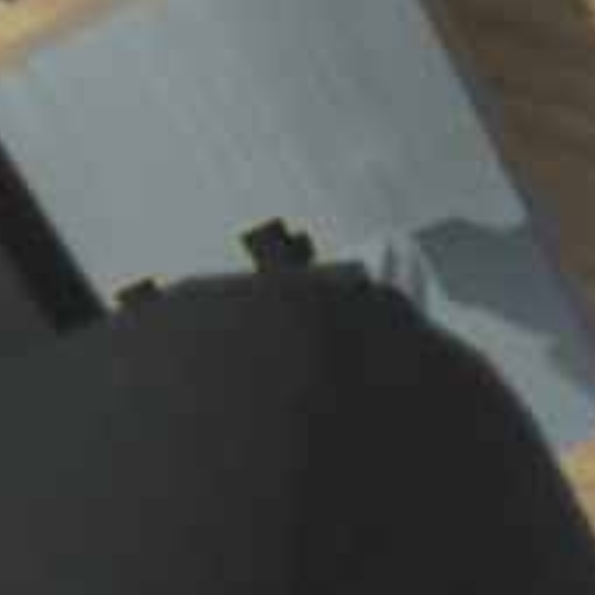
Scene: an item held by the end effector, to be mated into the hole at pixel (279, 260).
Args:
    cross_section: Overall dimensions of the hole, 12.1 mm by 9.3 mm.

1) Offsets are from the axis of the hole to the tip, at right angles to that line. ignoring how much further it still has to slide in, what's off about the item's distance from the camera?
it's too close
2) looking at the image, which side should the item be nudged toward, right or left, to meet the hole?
left
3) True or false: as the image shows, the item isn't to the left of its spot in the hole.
True
